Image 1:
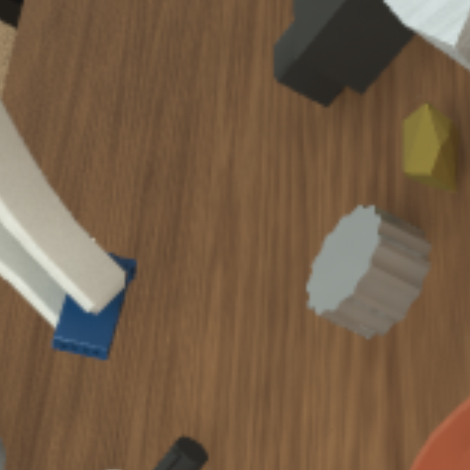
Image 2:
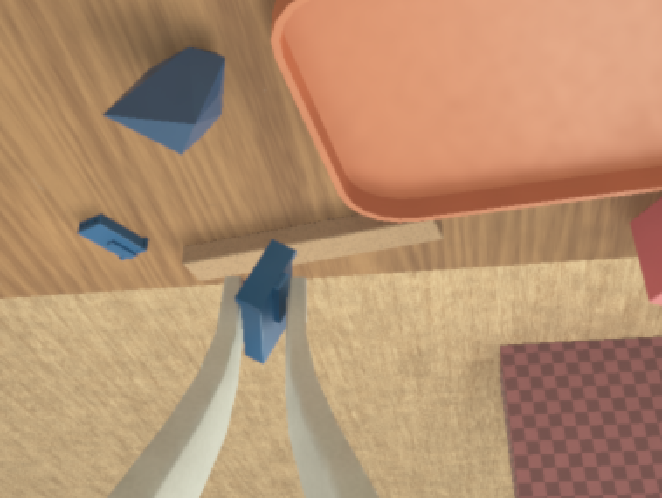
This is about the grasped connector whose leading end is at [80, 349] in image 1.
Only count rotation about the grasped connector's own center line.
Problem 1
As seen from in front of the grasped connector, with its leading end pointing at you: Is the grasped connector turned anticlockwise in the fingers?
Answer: Yes
